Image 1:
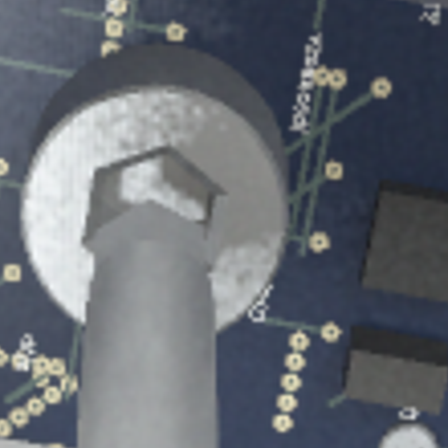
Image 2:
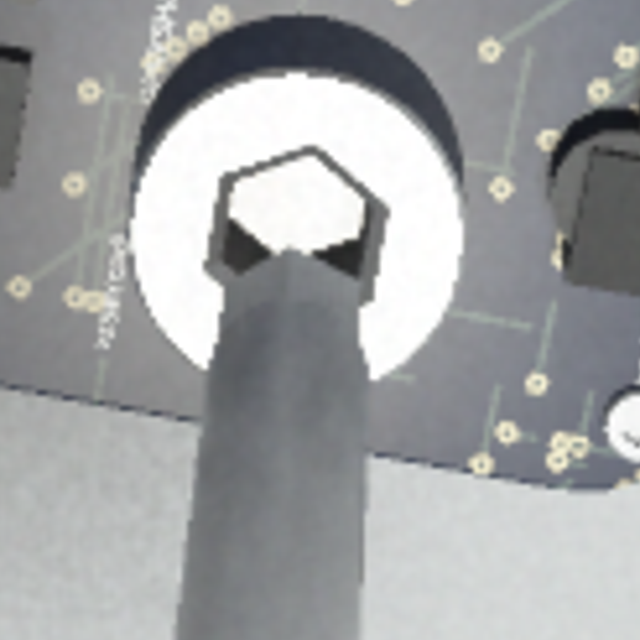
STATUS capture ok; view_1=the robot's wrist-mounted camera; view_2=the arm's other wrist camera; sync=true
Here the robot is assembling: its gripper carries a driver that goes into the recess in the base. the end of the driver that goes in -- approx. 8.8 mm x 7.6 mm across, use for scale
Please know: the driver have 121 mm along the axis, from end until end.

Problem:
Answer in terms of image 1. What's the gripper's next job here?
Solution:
Twist the driver 12 degrees clockwise, as seen from its rear end. Move the driver 0.1 cm further from the camera. Then slide it straight in.
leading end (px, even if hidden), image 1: (152, 256)
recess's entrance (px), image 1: (154, 220)
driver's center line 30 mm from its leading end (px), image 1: (148, 406)
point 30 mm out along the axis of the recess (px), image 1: (145, 357)
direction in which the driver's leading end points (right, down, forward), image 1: [-0.02, -0.52, 0.85]
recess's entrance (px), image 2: (296, 239)
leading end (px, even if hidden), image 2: (293, 319)
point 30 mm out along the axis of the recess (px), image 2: (290, 416)
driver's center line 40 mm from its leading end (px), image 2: (272, 579)
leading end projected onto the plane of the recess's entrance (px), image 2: (295, 255)
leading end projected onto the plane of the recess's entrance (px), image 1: (155, 207)
